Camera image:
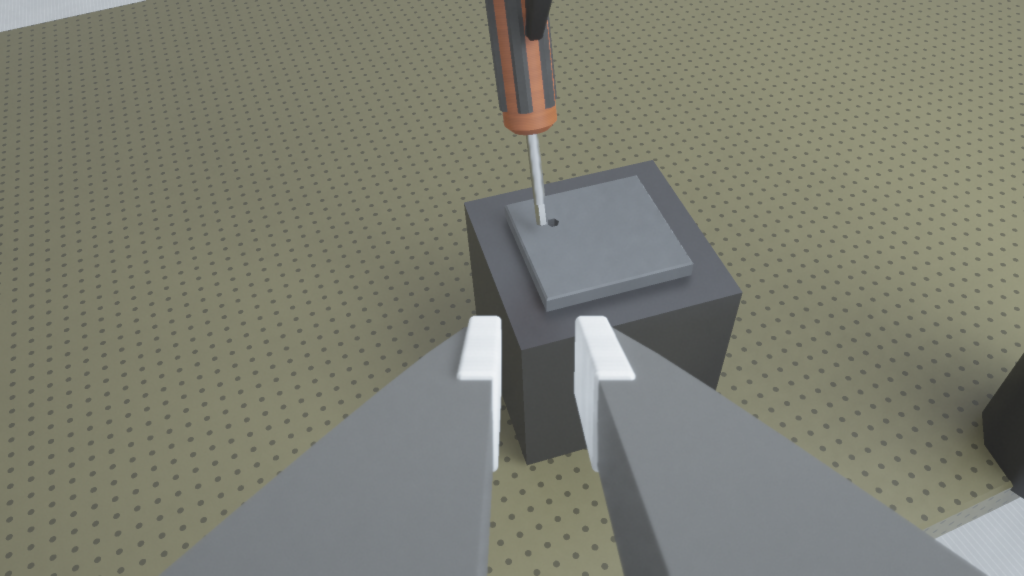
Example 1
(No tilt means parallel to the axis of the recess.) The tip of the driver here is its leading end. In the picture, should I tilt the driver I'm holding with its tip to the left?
Yes
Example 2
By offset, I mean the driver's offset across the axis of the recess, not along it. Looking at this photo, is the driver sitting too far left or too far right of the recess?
It's sitting too far left.
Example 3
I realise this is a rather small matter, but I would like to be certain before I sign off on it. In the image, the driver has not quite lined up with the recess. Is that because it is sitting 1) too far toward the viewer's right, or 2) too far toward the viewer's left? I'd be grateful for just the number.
2
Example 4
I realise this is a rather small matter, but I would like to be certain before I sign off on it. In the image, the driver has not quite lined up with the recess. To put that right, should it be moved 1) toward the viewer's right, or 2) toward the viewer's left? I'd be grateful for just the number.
1
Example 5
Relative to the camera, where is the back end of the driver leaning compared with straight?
Away from the camera
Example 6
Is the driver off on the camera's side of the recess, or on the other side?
the camera's side
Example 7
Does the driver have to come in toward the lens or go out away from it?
out
